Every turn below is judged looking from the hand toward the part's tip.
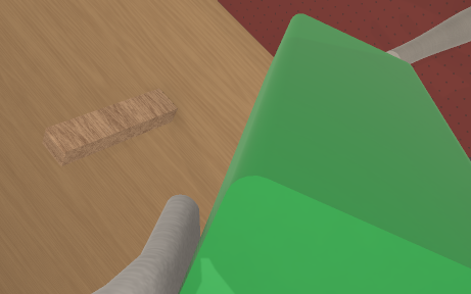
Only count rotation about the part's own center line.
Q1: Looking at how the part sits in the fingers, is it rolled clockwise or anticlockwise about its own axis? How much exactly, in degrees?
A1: 24° clockwise
